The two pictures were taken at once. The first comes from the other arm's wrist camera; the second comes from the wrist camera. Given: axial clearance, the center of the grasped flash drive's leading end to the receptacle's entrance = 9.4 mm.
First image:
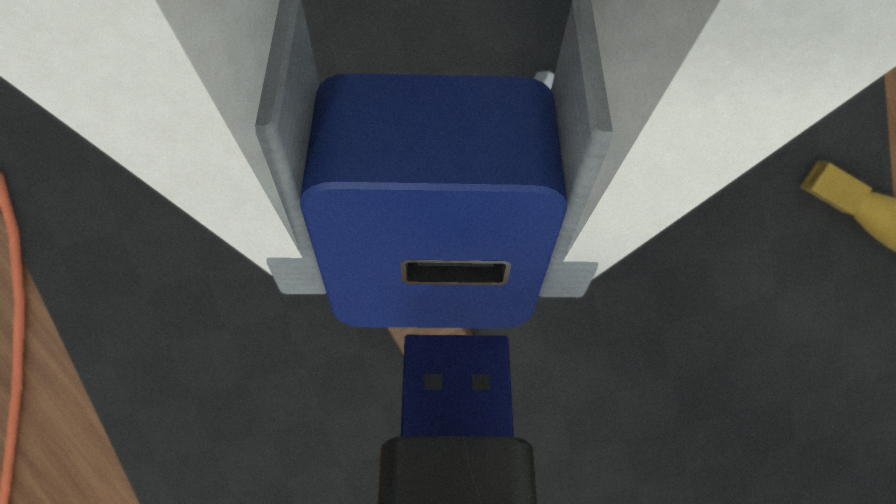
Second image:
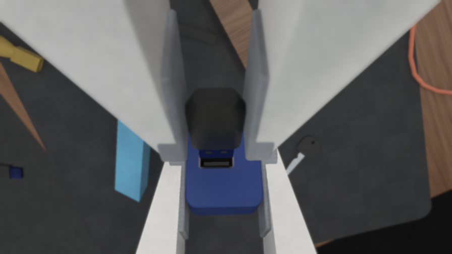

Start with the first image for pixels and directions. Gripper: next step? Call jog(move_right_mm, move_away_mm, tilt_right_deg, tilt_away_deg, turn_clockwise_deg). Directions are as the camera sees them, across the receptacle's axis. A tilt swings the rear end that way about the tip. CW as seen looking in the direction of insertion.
jog(0.0, 0.0, 0, 0, 0)
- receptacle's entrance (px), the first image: [455, 272]
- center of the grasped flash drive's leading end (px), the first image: [455, 342]
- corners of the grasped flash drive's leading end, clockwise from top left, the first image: [404, 333], [508, 334], [504, 349], [405, 348]
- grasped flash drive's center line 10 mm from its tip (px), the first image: [456, 426]
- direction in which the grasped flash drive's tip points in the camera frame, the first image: [0.00, -0.85, 0.52]
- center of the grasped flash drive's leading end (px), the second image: [216, 152]
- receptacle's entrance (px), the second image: [216, 160]
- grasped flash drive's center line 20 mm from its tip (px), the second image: [215, 128]
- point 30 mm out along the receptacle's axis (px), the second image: [215, 127]
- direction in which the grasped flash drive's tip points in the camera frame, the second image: [-0.02, 0.43, 0.90]
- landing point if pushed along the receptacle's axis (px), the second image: [216, 160]
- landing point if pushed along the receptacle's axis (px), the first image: [455, 272]
